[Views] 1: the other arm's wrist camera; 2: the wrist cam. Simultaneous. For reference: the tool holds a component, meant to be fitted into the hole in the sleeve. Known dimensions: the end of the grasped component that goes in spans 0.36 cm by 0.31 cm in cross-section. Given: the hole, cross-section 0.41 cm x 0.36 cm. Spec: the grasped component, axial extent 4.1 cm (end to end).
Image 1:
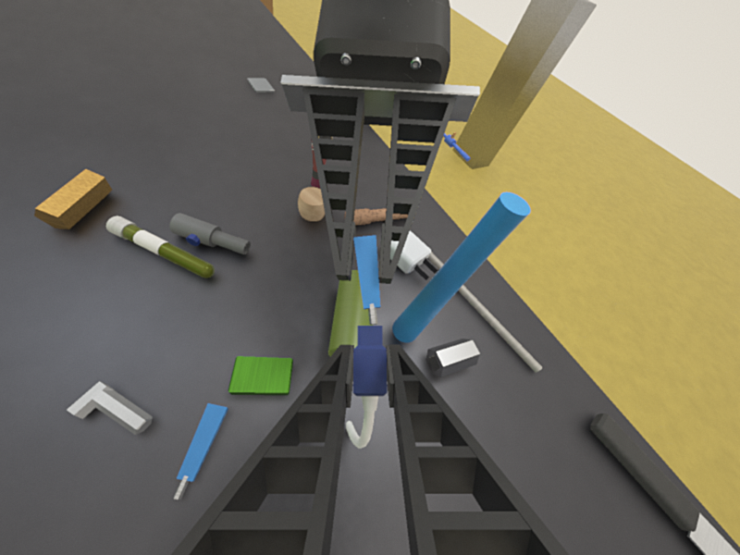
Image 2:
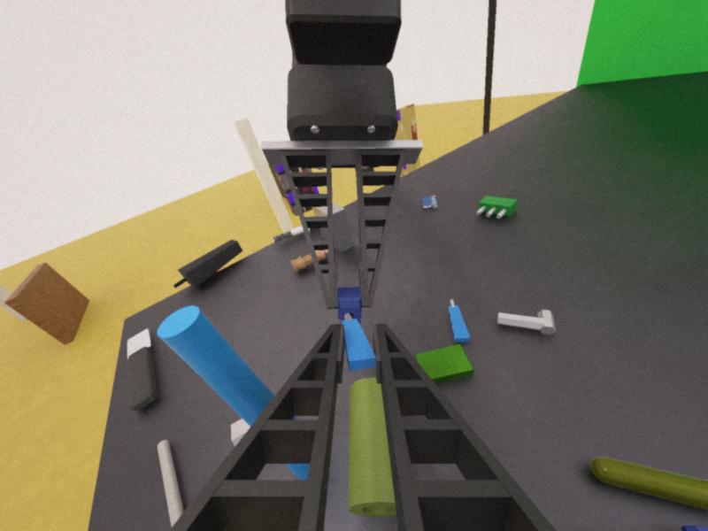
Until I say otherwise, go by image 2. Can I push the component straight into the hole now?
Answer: Not yet. Swing the component's rear end 6° left, pivoting on its tip. Move the component 2 mm right and 1 mm to the far side. Then slide it straight in.
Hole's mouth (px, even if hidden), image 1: (370, 326)
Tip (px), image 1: (373, 324)
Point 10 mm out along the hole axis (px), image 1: (370, 304)
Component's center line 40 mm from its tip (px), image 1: (365, 240)
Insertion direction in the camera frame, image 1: [0.00, 0.97, -0.25]
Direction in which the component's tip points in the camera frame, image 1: [0.10, 0.96, -0.25]
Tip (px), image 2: (347, 315)
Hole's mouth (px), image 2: (350, 316)
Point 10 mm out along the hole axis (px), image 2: (351, 325)
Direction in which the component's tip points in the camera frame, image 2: [-0.16, -0.27, 0.95]
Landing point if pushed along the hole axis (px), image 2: (347, 315)
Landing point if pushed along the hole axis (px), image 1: (373, 326)

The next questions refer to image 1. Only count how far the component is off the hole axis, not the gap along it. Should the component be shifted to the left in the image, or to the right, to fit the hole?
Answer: It should be shifted to the left.

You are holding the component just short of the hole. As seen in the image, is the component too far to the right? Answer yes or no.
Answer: Yes
